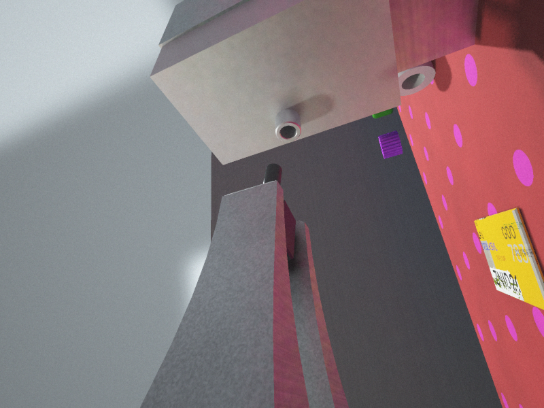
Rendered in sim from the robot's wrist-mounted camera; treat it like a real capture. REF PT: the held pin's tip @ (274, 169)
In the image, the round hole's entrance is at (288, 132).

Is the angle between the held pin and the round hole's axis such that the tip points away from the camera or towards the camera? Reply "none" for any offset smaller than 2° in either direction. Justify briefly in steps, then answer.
If it were straight, the held pin would be seen about 47° from end-on
It's seen about 37° from end-on
Its back end leans 47 - 37 = 10° towards the camera, so its tip points away from the camera
Answer: away
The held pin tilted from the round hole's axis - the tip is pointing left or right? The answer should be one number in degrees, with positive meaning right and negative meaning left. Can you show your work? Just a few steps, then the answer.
Tip at (274, 169)
10 mm back along its center line: (270, 189)
If it were straight, that would be at (274, 193)
The difference has a component of 3.2 px left
At about 3.3 px/mm, that's 3.2 / 3.3 = 1.0 mm
Its back end leans asin(1.0 / 10) = 6° that way, so its tip points right
Answer: 6
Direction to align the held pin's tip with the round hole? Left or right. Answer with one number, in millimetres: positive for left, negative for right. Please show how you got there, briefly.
Tip at (274, 169), round hole at (288, 132)
Gap along the axis ≈ 14.9 mm
Pushed straight in, it lands at (273, 138)
Its miss has a component of 14.9 px left
Scale that way ≈ 2.86 px/mm
Offset = 14.9 / 2.86 = 5.2 mm
Answer: -5.2
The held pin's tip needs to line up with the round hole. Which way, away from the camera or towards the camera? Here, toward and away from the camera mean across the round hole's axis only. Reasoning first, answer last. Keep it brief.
Tip at (274, 169), round hole at (288, 132)
Gap along the axis ≈ 14.9 mm
Pushed straight in, it lands at (273, 138)
Its miss has a component of 4.8 px away from the camera
Scale that way ≈ 2.21 px/mm
Offset = 4.8 / 2.21 = 2.2 mm
Answer: towards
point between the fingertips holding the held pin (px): (268, 210)
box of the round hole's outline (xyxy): [280, 126, 296, 138]
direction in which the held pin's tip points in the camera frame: [0.11, -0.69, 0.72]
